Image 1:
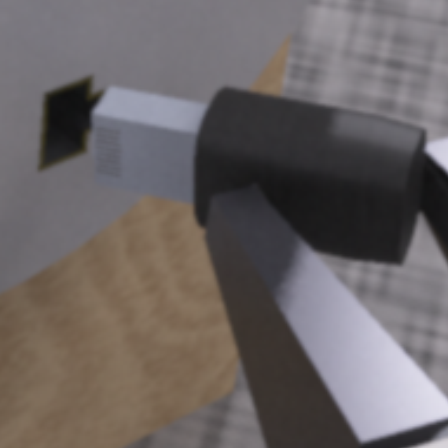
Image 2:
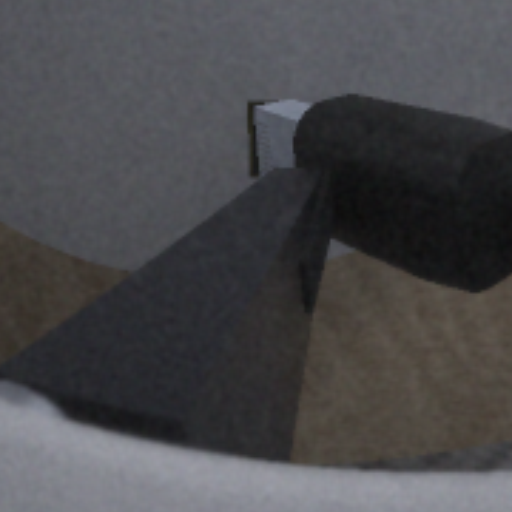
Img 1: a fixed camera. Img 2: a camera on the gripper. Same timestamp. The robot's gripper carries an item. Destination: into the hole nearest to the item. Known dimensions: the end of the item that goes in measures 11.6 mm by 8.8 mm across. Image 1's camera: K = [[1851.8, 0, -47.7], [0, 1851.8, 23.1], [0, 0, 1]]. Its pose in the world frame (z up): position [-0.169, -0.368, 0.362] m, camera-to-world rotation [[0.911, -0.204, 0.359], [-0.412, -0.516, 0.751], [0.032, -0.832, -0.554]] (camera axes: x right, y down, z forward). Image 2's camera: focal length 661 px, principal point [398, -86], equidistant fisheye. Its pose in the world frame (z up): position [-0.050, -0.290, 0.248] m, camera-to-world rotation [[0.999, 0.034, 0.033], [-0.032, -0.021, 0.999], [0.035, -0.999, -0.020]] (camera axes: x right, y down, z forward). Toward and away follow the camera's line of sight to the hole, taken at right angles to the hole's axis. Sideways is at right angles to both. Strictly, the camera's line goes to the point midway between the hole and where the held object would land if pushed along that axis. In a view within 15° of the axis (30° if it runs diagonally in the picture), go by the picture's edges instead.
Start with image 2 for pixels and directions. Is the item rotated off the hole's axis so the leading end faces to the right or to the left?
Left
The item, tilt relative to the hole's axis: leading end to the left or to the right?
Left
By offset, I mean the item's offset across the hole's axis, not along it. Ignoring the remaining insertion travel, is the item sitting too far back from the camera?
No.
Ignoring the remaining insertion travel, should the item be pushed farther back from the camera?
Yes.
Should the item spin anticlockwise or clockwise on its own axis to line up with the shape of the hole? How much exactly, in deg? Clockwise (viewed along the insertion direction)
Clockwise, 2.6 degrees
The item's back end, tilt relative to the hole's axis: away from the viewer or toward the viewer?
Toward
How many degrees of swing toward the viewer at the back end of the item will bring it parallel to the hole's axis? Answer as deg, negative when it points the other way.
-5.1
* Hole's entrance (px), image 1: [65, 123]
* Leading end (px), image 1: [101, 135]
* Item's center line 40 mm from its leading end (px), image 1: [400, 194]
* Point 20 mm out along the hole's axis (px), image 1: [157, 201]
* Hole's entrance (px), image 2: [274, 140]
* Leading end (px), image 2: [275, 140]
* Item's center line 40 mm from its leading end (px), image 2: [486, 210]
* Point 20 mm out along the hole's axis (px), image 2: [278, 193]
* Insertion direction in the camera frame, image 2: [-0.20, -0.03, 0.98]
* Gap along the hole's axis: 7.8 mm
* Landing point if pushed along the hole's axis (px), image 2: [273, 122]
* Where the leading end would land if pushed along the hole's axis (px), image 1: [66, 105]
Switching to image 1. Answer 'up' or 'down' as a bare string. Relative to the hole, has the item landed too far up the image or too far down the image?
up
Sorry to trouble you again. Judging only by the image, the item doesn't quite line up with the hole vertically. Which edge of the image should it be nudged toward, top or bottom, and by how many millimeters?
Bottom, 1.9 mm
